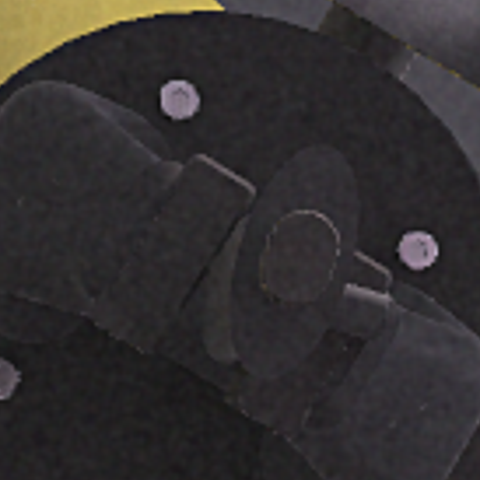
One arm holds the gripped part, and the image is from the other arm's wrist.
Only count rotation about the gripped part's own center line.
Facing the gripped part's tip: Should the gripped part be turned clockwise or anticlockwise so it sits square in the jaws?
clockwise
